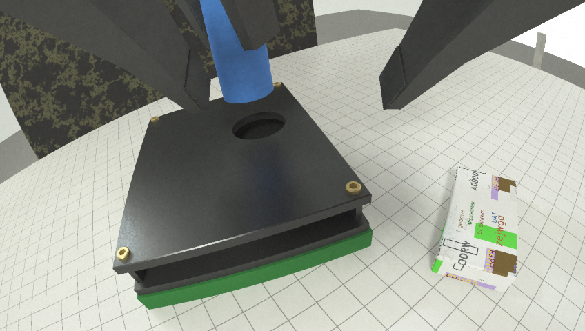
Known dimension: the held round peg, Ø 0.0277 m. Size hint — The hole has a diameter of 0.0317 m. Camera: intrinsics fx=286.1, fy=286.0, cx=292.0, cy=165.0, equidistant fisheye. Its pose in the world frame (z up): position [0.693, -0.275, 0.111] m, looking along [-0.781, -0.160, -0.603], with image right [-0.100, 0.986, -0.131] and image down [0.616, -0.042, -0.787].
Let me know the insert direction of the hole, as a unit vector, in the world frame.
[0.00, 0.00, -1.00]

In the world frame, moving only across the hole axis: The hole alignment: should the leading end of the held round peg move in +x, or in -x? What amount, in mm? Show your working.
Move right ≈ 1.6 mm, along [-0.31, 0.95, 0.00]
Move away from the camera ≈ 1.2 mm, along [-0.95, -0.31, 0.00]
x: 1.6 × -0.31 + 1.2 × -0.95 = -1.6 mm
Answer: 1.6 mm -x

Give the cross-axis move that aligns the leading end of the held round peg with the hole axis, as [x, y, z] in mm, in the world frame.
[-1.6, 1.1, 0.0]

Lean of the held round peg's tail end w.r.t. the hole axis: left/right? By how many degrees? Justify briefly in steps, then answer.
Tip at (248, 92)
30 mm back along its center line: (237, 39)
If it were straight, that would be at (237, 39)
The difference has a component of 0.0 px right
At about 2.0 px/mm, that's 0.0 / 2.0 = 0.0 mm
Its tail end leans asin(0.0 / 30) = 0° that way
Answer: 0°

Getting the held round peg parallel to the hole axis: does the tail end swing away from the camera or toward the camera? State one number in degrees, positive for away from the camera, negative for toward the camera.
0

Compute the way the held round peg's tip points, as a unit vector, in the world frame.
[0.00, 0.00, -1.00]

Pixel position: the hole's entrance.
(258, 124)

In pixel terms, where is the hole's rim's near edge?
(261, 138)

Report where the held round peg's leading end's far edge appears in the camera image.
(246, 83)

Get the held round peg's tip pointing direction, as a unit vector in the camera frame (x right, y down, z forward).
[0.13, 0.79, 0.60]

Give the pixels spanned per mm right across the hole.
1.7

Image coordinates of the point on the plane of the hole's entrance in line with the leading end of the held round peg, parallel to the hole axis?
(256, 126)

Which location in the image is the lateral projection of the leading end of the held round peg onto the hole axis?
(251, 90)
